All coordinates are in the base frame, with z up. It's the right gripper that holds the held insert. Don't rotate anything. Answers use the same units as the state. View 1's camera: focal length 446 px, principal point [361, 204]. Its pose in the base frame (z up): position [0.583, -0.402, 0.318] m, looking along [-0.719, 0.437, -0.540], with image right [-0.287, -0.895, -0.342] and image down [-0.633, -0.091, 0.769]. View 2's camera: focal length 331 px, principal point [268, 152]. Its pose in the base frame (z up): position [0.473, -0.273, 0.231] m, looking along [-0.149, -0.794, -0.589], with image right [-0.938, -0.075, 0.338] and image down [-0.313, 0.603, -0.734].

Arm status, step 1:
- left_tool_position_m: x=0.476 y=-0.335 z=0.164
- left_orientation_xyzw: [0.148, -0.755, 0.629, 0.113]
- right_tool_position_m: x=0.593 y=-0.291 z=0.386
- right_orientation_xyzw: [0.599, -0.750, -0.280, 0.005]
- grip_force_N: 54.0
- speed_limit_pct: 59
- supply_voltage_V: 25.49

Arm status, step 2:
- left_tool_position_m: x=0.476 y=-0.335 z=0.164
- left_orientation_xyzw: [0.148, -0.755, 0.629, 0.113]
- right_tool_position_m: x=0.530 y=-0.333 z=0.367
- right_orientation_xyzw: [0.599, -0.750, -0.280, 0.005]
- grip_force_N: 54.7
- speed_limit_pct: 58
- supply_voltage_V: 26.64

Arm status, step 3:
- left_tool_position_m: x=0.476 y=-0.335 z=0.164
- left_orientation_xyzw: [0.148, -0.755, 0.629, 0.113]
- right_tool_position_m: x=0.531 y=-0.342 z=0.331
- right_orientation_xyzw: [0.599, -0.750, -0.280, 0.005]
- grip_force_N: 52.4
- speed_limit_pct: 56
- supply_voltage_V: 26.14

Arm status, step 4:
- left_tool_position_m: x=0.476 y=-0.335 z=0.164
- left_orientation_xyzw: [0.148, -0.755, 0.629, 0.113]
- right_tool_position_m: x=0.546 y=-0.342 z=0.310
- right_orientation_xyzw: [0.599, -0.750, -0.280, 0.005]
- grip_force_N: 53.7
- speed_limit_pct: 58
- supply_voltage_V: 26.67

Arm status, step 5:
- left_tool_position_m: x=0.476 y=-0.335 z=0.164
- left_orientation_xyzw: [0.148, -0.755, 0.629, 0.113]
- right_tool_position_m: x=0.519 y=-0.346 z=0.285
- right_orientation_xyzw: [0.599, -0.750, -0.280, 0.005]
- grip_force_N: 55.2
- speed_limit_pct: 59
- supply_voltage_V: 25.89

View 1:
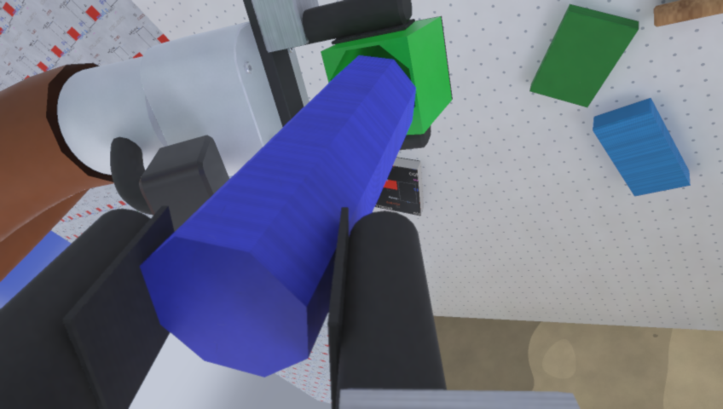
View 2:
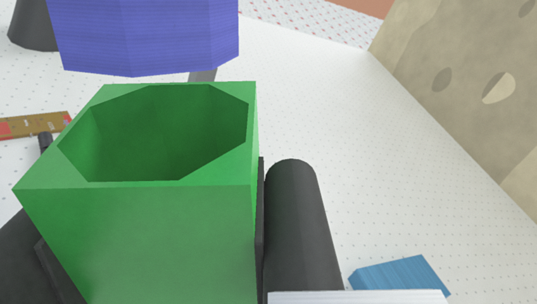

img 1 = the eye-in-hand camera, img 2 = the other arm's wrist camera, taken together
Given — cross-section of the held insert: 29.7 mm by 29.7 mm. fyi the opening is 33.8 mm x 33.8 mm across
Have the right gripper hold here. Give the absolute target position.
x=0.519 y=-0.346 z=0.285
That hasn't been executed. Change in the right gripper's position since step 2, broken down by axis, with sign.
x=-0.011 y=-0.013 z=-0.082
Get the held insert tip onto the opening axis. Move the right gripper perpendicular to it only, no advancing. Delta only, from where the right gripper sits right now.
x=-0.001 y=0.006 z=0.000
